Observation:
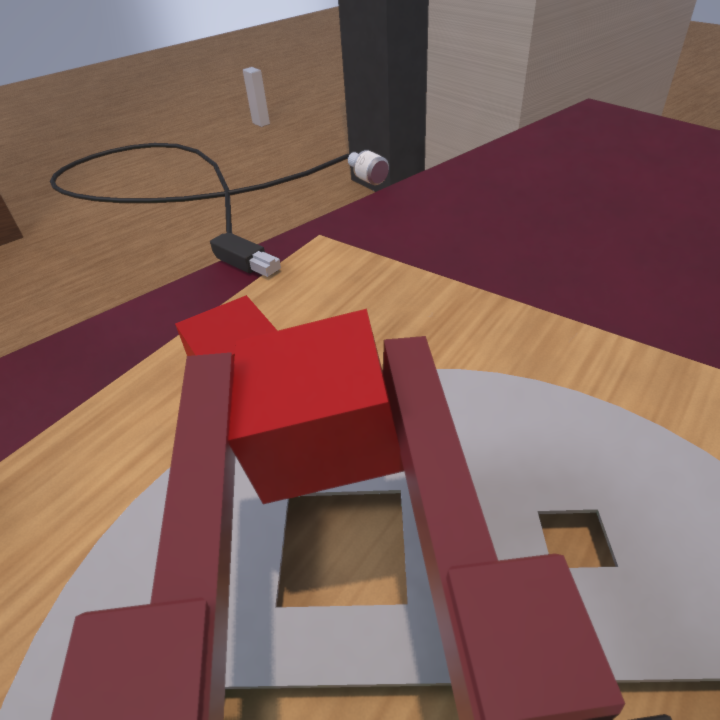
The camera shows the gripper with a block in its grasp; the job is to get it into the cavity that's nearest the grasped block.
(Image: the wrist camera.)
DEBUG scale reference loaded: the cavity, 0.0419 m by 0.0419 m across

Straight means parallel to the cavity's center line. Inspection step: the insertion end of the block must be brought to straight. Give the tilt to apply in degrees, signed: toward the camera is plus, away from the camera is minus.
-4°
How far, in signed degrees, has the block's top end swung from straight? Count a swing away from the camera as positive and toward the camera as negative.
+4°
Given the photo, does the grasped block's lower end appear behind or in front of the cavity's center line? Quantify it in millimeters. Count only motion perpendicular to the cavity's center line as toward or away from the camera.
Behind, 5 mm
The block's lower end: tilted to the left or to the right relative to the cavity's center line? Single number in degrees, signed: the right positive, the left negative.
+8
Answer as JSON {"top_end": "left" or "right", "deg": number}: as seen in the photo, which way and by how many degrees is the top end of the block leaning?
{"top_end": "left", "deg": 8}
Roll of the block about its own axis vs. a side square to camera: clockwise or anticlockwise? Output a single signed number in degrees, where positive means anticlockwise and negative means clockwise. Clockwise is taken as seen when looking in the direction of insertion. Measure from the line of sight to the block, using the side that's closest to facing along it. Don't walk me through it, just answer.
-11
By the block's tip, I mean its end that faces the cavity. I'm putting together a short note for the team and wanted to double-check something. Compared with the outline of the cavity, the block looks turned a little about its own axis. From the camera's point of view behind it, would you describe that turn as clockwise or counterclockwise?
Counterclockwise
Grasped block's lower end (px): [328, 433]
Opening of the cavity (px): [342, 544]
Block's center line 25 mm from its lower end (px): [304, 369]
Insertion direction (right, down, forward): [0.06, 0.73, 0.68]
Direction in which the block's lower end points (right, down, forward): [0.21, 0.74, 0.64]
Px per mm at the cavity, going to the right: 2.9
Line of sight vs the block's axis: 44°
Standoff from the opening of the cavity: 53 mm
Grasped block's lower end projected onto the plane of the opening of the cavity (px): [343, 529]
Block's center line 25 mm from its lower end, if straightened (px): [318, 370]
